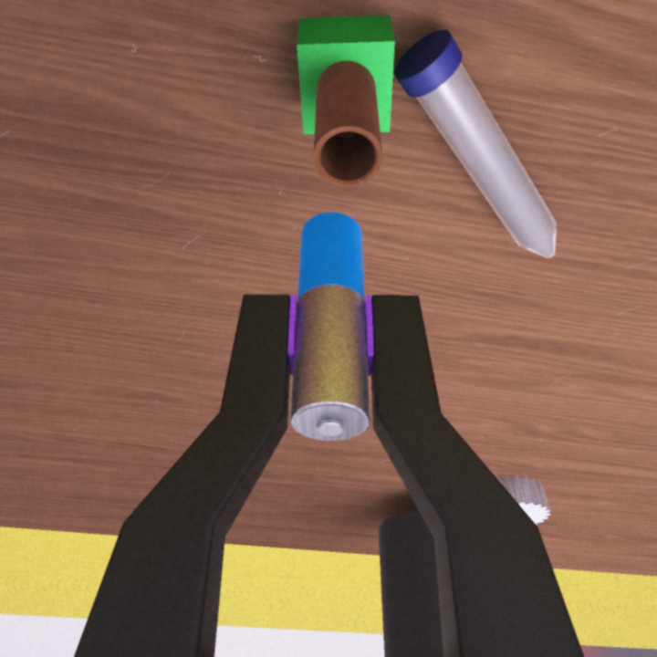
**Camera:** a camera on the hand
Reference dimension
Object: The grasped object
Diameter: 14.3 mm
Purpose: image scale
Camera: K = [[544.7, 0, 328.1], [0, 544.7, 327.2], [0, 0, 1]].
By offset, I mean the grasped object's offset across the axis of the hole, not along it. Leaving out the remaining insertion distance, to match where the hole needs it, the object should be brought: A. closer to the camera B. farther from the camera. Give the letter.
A
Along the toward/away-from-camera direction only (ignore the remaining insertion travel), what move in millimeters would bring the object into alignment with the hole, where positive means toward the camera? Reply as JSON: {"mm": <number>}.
{"mm": 2.2}
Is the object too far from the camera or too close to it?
Too far from the camera, by 2.2 mm.
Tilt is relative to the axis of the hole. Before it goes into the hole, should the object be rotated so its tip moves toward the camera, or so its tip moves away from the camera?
It should be rotated so its tip moves away from the camera.
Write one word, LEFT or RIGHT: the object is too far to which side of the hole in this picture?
LEFT
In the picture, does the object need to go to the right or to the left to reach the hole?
It needs to go to the right.
